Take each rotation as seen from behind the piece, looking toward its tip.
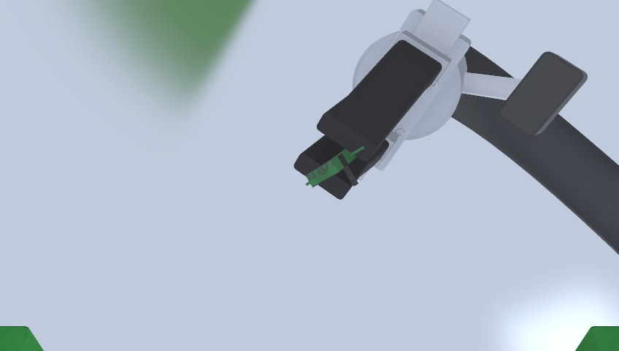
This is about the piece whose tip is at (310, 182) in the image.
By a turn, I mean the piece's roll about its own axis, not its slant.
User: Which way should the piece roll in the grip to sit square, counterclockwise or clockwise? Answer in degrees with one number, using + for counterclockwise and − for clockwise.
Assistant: -25
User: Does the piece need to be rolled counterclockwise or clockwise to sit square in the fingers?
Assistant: clockwise
